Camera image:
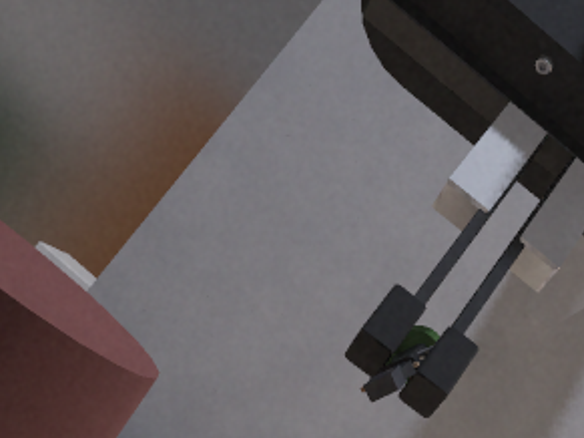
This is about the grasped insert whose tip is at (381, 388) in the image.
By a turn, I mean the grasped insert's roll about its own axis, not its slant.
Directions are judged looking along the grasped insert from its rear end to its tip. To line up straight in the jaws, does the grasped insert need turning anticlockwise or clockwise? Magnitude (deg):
Clockwise, 28°

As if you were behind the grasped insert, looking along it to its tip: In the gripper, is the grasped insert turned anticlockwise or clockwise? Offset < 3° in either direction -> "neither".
Anticlockwise

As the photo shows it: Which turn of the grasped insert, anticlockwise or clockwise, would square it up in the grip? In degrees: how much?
Anticlockwise, 28°
